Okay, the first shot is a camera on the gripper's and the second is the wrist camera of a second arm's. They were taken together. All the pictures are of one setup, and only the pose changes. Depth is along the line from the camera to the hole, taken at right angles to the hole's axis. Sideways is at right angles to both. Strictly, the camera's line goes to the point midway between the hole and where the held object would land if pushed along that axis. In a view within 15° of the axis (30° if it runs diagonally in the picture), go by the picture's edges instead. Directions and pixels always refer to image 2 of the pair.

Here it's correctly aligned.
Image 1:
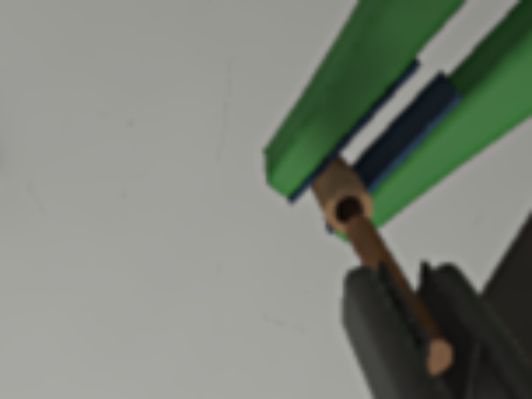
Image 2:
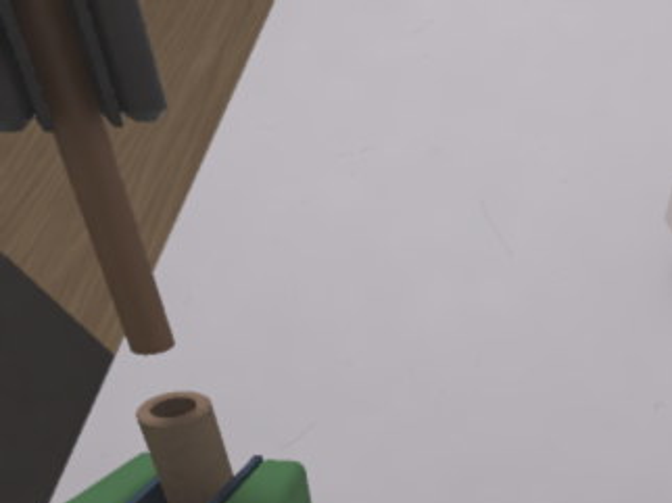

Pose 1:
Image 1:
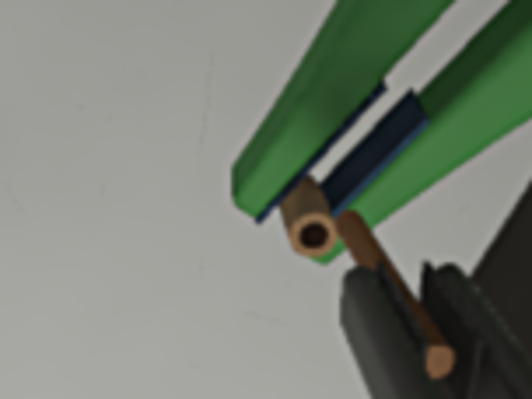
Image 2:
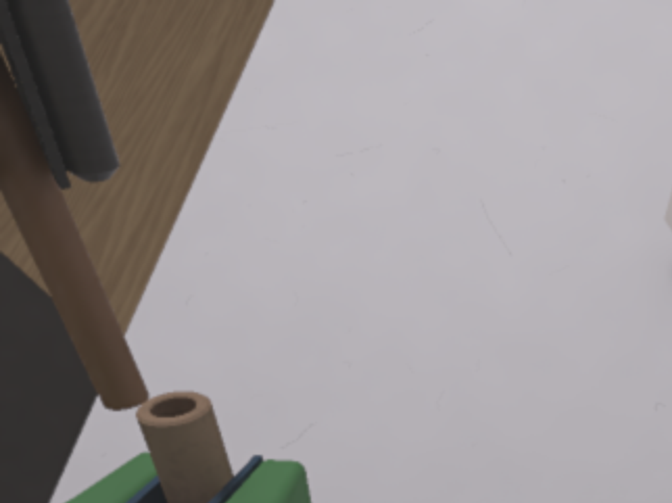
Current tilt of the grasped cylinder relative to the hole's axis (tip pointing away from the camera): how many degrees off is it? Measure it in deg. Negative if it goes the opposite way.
0
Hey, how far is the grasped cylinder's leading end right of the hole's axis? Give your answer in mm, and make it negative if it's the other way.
-4.9
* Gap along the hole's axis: 4.9 mm

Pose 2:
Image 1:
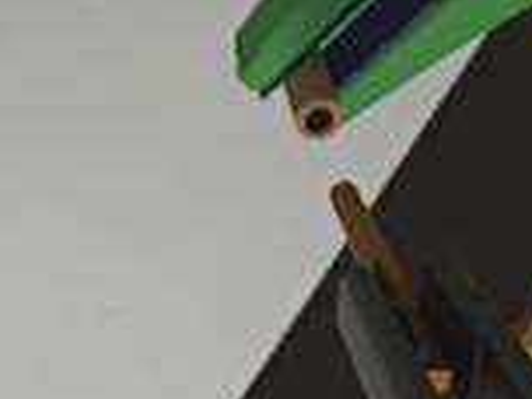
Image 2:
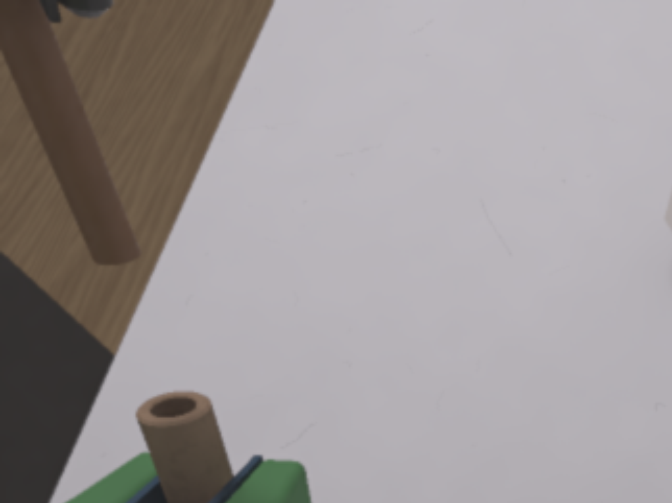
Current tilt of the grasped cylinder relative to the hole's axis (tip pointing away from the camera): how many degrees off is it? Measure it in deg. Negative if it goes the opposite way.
3
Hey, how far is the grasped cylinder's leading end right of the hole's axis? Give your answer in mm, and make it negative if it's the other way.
-0.5
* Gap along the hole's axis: 21.0 mm

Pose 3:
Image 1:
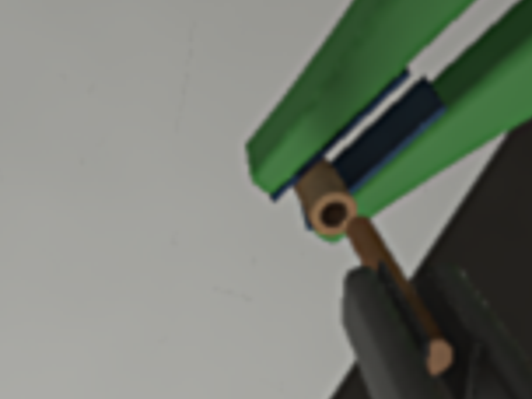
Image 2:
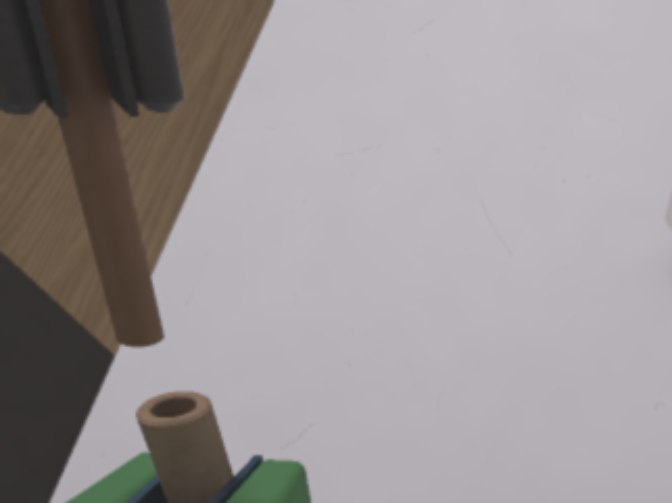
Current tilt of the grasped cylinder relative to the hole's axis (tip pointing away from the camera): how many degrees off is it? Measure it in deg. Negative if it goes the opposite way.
4
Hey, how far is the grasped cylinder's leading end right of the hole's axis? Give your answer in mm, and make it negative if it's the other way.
-1.0
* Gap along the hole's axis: 11.9 mm

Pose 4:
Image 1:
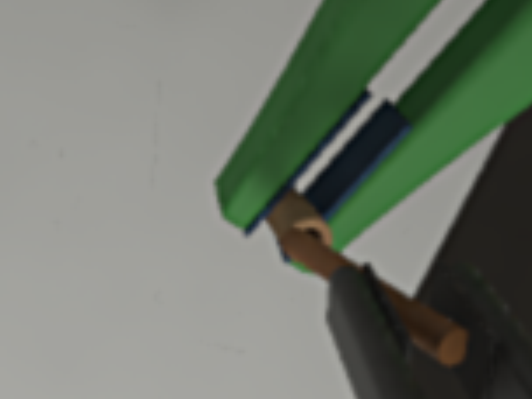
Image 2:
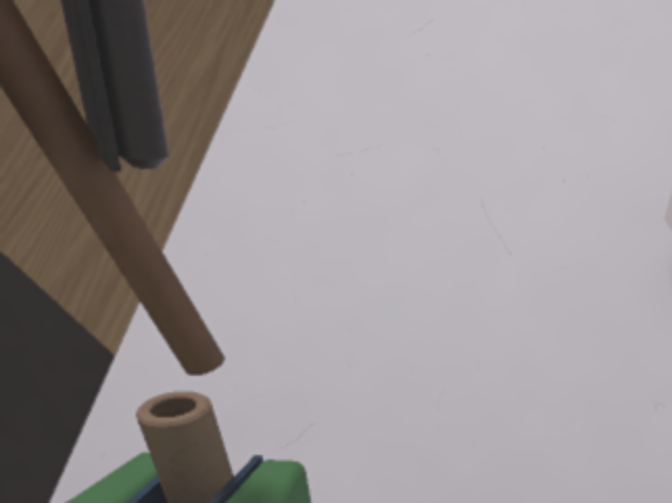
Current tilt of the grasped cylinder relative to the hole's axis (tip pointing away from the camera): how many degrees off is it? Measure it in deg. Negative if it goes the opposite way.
3
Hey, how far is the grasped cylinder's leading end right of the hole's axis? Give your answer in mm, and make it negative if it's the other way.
5.2
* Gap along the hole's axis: 6.7 mm
